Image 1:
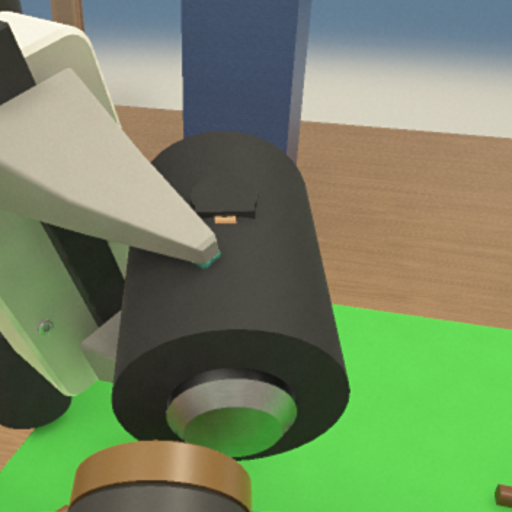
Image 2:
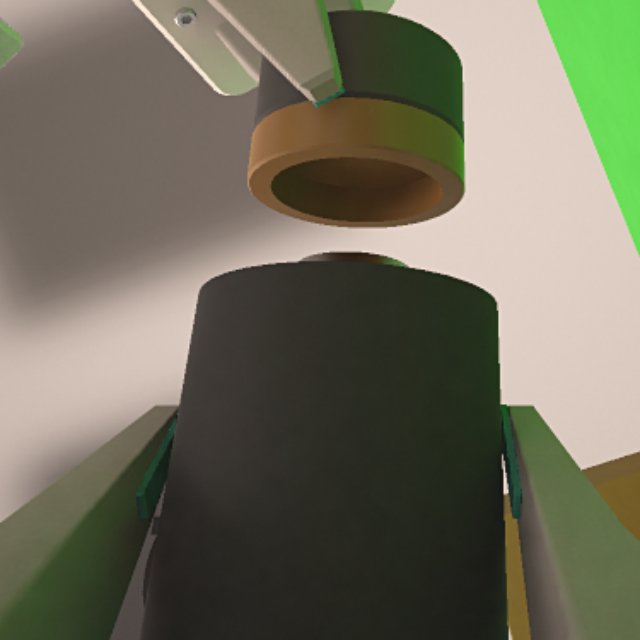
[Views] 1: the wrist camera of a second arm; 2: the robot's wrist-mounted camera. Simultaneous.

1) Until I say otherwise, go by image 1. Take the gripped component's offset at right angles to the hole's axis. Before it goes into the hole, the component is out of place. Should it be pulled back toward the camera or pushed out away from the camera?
Pushed out

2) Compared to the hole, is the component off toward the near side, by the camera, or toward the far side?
Toward the near side, 5.0 mm.

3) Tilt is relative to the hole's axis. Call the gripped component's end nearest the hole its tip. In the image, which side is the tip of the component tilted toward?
Right

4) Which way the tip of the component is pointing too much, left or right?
It points too much to the right.
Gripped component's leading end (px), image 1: [232, 433]
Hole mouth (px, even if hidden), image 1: [164, 483]
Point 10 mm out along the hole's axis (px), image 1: [168, 439]
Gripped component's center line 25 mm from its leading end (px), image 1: [228, 340]
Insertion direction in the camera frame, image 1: [0.00, 0.76, -0.66]
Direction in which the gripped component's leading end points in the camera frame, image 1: [0.04, 0.76, -0.65]
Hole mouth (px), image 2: [357, 193]
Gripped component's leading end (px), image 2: [353, 270]
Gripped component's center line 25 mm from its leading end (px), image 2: [344, 419]
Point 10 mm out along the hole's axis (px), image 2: [354, 252]
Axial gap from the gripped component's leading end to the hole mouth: 9.0 mm
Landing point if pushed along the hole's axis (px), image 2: [356, 223]
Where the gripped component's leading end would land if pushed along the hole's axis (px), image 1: [232, 473]
